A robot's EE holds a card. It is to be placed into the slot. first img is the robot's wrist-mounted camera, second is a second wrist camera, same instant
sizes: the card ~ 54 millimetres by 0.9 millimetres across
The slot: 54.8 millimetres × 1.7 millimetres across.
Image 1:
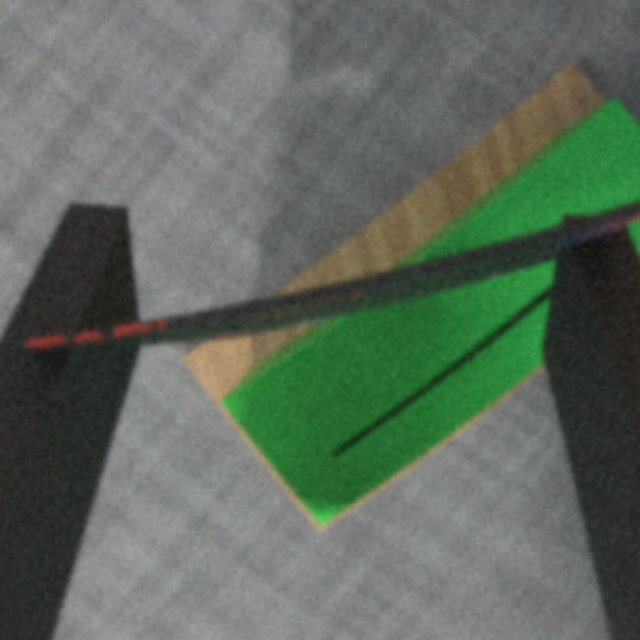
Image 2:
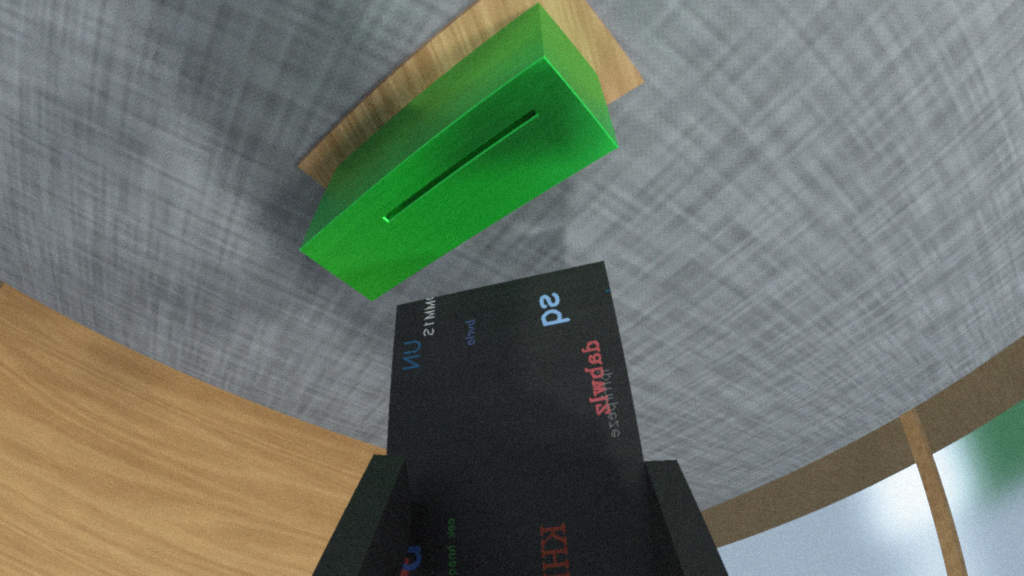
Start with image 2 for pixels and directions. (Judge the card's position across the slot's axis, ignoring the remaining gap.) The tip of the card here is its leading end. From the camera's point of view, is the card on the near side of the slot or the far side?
The far side.
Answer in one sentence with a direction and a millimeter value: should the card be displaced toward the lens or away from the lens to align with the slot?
It should be displaced 14 mm toward the lens.
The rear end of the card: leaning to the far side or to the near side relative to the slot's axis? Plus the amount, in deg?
Far side, 4.0°
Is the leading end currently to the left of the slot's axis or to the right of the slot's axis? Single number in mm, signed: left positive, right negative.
-14
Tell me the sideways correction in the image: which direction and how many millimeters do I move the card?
Left, 14 mm
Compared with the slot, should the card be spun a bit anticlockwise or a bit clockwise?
anticlockwise
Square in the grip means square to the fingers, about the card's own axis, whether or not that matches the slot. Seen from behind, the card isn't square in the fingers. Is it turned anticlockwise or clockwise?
anticlockwise
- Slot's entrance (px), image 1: (448, 372)
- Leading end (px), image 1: (391, 302)
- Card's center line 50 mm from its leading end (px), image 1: (373, 295)
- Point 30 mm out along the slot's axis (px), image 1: (464, 397)
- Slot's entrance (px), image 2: (453, 169)
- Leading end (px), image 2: (496, 284)
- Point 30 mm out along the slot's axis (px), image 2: (439, 245)
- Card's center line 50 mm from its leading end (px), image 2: (507, 482)
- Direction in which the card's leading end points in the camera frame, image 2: [-0.06, -0.79, 0.61]
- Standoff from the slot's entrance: 27 mm
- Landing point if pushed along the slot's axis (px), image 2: (500, 215)
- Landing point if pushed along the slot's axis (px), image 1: (386, 292)
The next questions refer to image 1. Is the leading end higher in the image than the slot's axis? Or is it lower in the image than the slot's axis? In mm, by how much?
Higher, 16 mm
